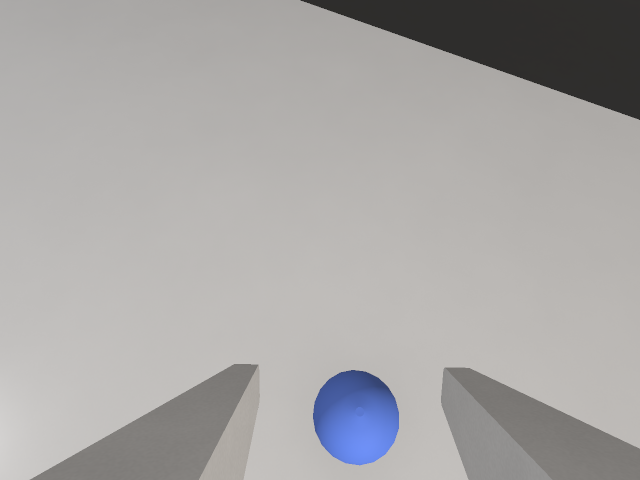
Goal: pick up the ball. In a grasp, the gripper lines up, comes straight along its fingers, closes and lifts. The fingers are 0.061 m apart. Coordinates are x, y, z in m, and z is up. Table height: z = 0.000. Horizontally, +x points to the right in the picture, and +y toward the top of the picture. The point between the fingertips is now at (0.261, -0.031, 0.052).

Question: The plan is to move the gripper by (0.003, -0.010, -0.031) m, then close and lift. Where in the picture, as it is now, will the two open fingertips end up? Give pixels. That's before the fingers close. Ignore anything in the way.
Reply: (277, 419) and (432, 422)

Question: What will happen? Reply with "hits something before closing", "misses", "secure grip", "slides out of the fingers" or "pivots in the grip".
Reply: secure grip

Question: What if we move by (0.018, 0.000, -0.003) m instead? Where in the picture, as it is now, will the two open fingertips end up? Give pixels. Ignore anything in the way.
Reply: (312, 382) and (492, 385)

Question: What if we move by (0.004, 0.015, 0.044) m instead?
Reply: (256, 292) and (499, 296)

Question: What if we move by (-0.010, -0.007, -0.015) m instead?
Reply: (236, 409) and (405, 411)

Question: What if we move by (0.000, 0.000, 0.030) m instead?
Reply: (243, 364) and (475, 368)

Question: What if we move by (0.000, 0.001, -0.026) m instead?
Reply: (268, 389) and (423, 392)

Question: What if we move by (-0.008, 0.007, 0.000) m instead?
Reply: (238, 361) and (416, 364)
